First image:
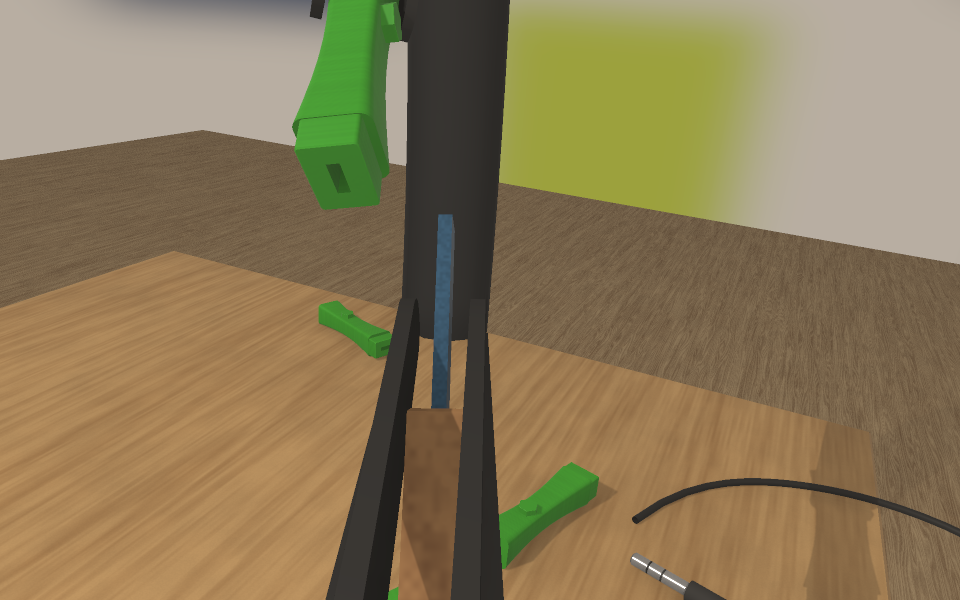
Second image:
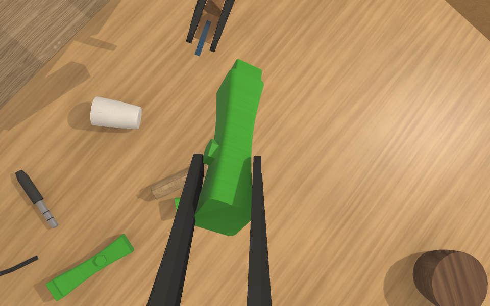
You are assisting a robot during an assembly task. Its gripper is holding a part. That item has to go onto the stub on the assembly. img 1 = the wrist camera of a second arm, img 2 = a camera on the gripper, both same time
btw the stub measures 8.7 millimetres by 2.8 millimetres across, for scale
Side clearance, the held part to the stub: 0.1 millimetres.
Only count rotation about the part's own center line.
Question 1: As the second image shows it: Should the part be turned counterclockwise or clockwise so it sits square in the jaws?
Counterclockwise
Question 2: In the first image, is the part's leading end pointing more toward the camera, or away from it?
Toward
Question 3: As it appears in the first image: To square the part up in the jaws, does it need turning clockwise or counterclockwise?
Clockwise
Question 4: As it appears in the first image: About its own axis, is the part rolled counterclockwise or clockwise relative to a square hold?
Counterclockwise
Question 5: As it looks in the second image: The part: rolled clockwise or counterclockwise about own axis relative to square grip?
Clockwise
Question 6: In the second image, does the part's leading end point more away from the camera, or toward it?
Away
